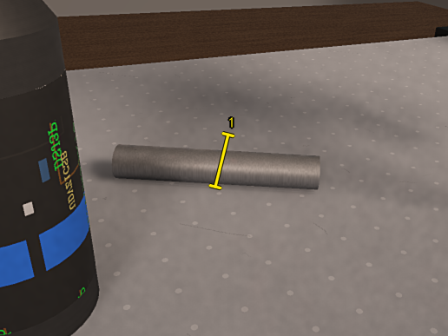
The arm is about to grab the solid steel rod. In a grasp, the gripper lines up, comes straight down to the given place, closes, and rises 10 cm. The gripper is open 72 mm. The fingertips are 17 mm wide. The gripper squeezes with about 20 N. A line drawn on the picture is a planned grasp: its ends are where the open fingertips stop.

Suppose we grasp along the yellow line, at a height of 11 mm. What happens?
It's held firmly, and lifts cleanly.
